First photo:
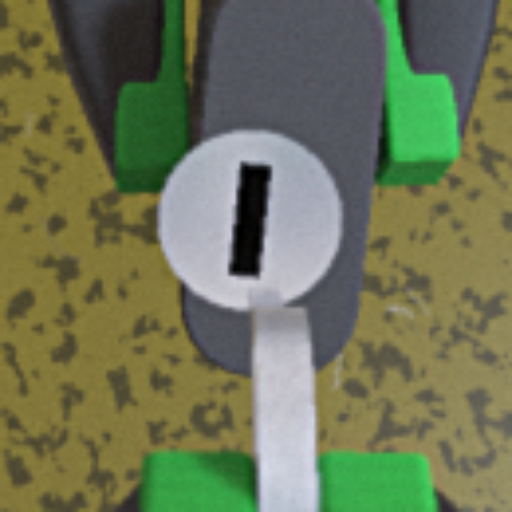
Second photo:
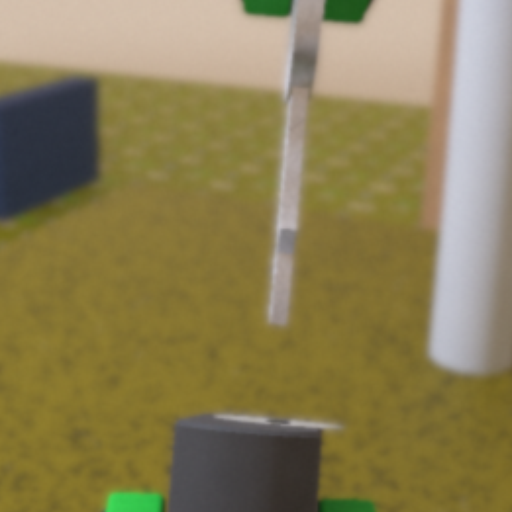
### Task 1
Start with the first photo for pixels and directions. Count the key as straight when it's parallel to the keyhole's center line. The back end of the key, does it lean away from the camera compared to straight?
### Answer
No
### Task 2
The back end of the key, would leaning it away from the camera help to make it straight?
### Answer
Yes
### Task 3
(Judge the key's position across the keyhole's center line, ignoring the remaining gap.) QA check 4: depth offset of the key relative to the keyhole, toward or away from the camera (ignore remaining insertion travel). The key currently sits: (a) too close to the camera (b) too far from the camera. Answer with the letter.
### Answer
b
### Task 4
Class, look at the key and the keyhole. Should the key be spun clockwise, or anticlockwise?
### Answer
clockwise
